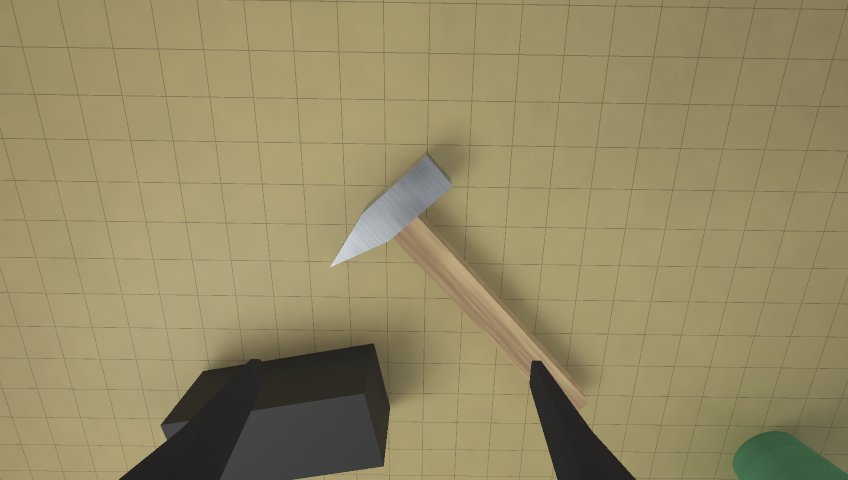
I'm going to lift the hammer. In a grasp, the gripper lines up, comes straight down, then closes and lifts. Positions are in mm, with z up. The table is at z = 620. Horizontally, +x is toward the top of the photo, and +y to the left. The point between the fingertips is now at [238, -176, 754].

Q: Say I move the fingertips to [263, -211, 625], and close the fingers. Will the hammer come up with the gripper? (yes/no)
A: no
